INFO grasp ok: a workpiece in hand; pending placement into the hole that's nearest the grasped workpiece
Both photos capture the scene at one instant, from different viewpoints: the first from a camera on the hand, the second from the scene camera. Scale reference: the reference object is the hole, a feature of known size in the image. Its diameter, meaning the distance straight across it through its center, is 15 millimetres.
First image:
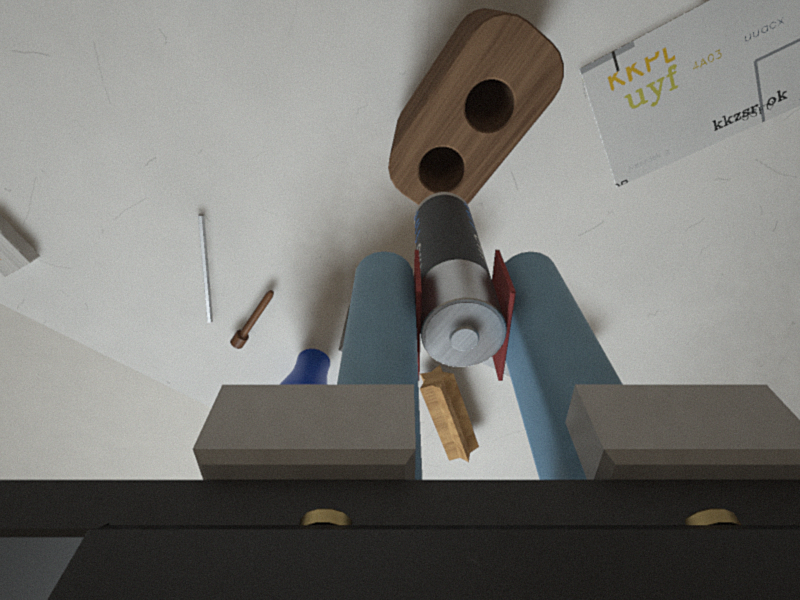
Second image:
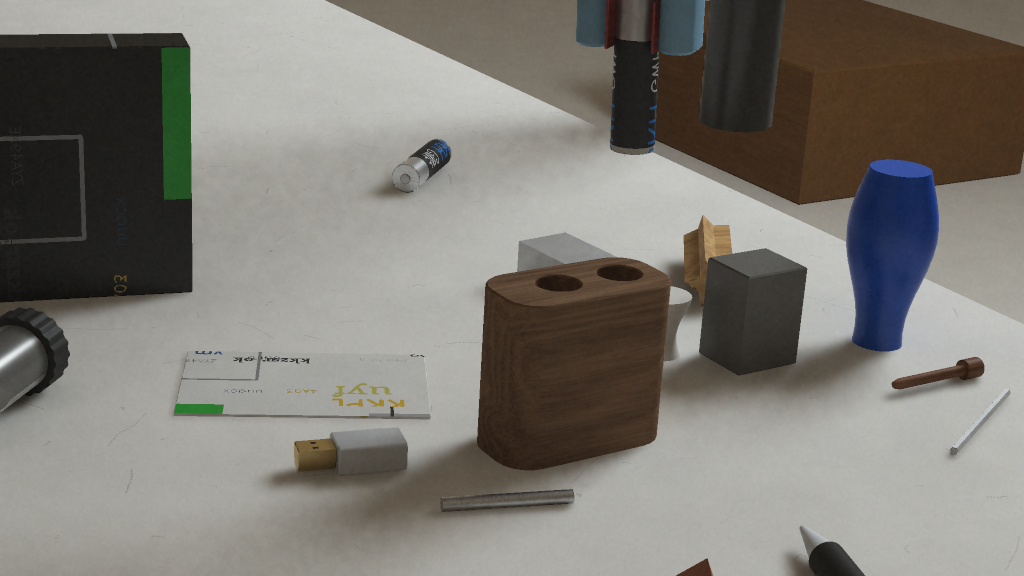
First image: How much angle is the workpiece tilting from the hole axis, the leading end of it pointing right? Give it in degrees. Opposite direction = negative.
-2
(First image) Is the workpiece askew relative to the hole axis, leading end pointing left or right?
Left
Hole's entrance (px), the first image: (441, 170)
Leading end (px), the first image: (442, 218)
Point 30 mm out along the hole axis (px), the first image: (445, 203)
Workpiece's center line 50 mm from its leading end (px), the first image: (463, 335)
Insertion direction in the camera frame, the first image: [0.04, -0.54, 0.84]
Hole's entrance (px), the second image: (619, 272)
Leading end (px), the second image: (632, 149)
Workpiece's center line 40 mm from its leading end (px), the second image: (637, 25)
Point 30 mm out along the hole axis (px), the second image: (626, 185)
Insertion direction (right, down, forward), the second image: [-0.05, 0.94, 0.35]
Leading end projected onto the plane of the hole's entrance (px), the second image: (621, 273)
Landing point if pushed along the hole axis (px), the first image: (438, 168)
